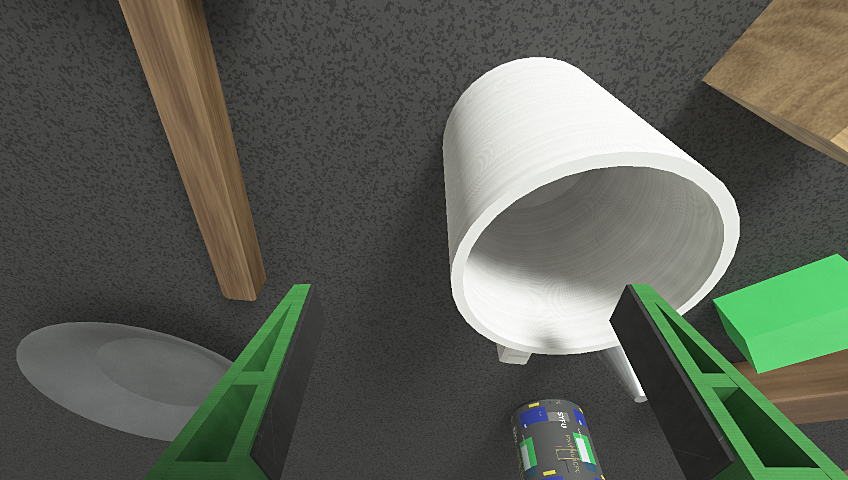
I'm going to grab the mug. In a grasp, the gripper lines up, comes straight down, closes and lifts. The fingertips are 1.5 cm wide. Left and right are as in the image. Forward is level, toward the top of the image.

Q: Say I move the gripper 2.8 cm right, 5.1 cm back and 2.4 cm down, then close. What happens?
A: It's held firmly, and lifts cleanly.

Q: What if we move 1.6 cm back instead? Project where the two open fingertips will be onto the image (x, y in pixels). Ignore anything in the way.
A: [330, 336] and [599, 337]

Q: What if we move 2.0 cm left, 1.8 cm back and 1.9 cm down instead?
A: [288, 294] and [520, 294]

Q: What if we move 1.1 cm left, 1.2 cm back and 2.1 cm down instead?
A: [310, 279] and [547, 279]

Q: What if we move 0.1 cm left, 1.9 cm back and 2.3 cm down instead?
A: [341, 289] and [570, 289]
